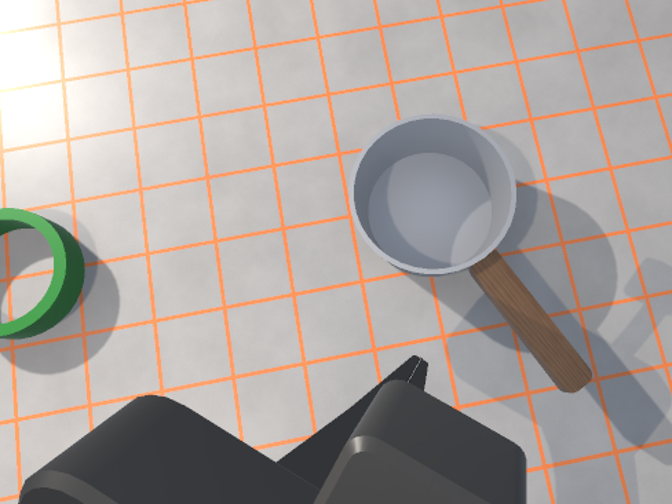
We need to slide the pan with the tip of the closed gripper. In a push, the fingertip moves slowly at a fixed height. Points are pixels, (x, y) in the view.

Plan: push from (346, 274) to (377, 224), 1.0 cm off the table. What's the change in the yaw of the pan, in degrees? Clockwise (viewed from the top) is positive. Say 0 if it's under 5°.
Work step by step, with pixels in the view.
In the view, it goes mostly up.
The center of mass is at (437, 213).
The push's line passes left of the center of mass.
Pushing up, left of the center of mass, turns it clockwise.
Answer: 9
